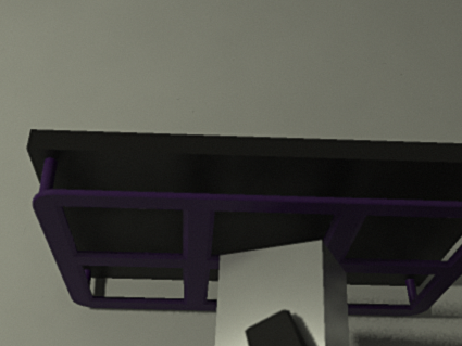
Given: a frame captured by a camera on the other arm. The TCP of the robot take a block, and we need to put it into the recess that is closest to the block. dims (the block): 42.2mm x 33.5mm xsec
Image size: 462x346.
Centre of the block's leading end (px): (284, 264)
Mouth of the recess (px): (269, 239)
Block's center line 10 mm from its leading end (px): (284, 286)
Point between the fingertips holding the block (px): (285, 328)
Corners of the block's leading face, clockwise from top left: (220, 255), (321, 239), (345, 272), (252, 284)
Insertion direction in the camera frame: [0.01, -0.86, 0.51]
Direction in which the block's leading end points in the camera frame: [0.06, -0.89, 0.46]
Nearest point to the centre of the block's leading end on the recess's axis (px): (270, 263)
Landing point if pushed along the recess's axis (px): (282, 239)
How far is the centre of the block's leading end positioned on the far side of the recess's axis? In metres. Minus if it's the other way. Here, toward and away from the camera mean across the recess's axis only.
0.0013
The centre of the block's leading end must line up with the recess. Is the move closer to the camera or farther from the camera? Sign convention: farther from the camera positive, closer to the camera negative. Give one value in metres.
-0.0013
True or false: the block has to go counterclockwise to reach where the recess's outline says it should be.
False.
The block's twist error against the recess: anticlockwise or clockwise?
The twist error is anticlockwise.
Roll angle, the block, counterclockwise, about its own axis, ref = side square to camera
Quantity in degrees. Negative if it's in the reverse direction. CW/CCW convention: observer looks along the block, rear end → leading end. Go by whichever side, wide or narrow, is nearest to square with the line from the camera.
21
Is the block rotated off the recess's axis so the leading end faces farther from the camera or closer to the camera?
Closer
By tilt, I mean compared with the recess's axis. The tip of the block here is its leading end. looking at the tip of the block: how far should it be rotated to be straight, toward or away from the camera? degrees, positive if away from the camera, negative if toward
+3°
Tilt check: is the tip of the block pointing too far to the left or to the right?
right
